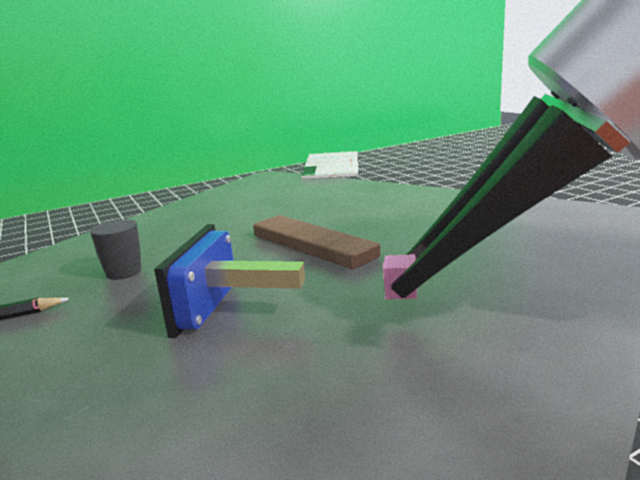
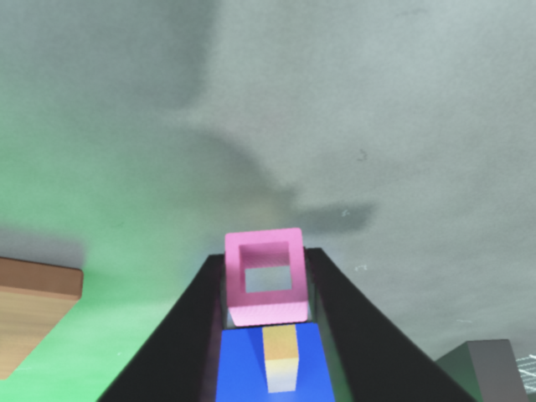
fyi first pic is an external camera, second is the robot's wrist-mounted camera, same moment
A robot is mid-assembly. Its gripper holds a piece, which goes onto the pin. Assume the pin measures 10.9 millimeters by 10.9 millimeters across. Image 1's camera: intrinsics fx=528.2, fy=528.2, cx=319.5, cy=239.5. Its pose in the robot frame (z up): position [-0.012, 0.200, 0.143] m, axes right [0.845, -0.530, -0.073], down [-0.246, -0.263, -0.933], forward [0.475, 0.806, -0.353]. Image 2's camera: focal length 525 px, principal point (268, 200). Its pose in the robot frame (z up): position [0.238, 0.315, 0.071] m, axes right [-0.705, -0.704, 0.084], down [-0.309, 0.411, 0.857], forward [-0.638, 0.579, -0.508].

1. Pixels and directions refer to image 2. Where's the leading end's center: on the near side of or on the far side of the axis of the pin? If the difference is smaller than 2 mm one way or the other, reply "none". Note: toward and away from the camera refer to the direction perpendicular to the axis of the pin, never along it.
none
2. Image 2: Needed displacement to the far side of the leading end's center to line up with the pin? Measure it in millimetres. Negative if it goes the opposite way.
-1
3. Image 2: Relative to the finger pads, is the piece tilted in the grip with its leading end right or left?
right
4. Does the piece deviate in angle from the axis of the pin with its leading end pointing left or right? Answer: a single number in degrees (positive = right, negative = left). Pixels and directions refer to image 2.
2
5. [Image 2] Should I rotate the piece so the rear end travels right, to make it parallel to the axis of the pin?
yes
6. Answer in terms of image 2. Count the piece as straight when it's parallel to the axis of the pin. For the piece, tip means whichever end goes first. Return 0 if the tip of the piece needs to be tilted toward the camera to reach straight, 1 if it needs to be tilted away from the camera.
0
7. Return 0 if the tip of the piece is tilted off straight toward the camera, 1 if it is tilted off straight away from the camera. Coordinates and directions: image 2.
1
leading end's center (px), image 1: (385, 277)
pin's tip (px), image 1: (302, 275)
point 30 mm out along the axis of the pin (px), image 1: (356, 276)
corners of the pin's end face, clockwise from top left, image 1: (303, 262), (305, 280), (300, 288), (298, 270)
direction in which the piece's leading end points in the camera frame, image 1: [-0.98, 0.05, 0.20]
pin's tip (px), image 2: (280, 342)
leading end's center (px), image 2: (268, 288)
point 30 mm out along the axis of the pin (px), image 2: (280, 312)
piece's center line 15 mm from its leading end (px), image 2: (265, 268)
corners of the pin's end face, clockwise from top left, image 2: (262, 327), (295, 324), (298, 357), (265, 360)
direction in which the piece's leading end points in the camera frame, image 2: [0.05, 0.46, 0.88]
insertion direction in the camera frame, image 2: [0.02, 0.51, 0.86]
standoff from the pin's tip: 45 mm
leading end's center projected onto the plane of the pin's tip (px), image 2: (271, 338)
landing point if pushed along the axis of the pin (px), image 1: (303, 275)
